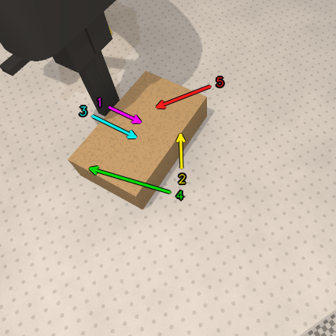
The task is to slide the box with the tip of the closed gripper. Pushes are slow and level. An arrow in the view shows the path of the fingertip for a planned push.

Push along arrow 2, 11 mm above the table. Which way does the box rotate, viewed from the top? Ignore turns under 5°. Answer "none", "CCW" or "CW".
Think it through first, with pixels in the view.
The push goes from (181, 167) to (180, 134).
In the view, it goes mostly up.
The center of mass is at (144, 135).
The push's line passes right of the center of mass.
Pushing up, right of the center of mass, turns it counterclockwise.
Answer: CCW
